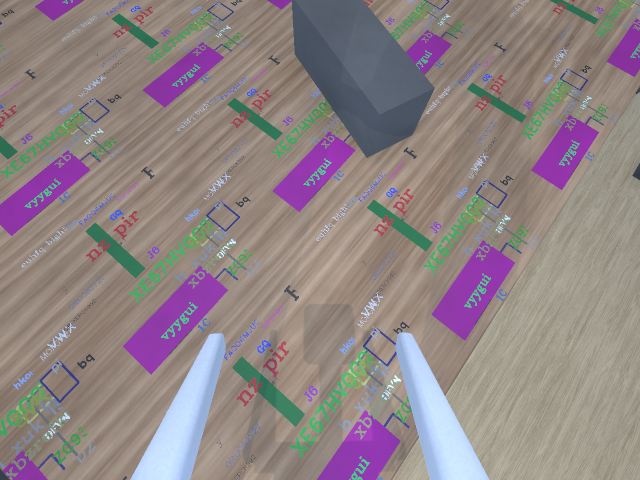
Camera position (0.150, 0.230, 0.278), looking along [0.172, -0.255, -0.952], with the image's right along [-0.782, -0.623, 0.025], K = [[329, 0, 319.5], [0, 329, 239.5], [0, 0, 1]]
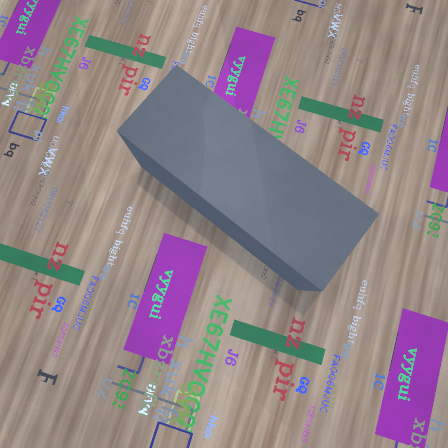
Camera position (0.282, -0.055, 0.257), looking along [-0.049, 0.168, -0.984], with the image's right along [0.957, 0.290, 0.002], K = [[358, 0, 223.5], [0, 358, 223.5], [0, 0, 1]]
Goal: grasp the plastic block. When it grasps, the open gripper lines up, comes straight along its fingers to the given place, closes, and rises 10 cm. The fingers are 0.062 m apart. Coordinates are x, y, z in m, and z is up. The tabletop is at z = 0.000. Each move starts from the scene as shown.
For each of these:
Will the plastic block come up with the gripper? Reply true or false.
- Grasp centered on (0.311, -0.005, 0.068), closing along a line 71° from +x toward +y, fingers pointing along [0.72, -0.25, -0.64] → false
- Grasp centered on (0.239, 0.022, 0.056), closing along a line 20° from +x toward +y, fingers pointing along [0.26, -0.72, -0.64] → false
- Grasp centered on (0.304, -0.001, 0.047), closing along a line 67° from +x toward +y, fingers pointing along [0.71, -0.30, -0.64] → true
